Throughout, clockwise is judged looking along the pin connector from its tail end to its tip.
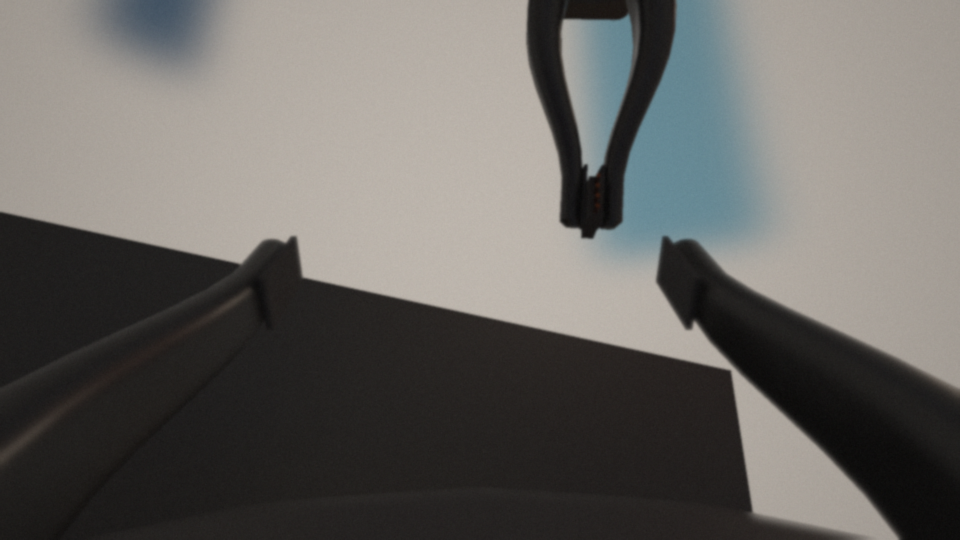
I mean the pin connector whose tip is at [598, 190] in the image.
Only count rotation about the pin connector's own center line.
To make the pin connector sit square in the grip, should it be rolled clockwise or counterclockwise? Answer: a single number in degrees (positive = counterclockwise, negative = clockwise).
0
